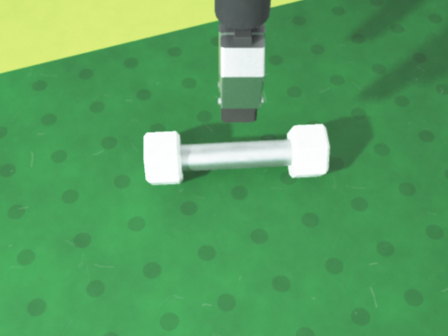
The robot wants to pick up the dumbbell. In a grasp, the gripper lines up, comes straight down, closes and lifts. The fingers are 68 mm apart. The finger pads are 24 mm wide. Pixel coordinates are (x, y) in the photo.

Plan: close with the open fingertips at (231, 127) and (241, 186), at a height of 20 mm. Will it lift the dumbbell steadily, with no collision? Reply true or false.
true
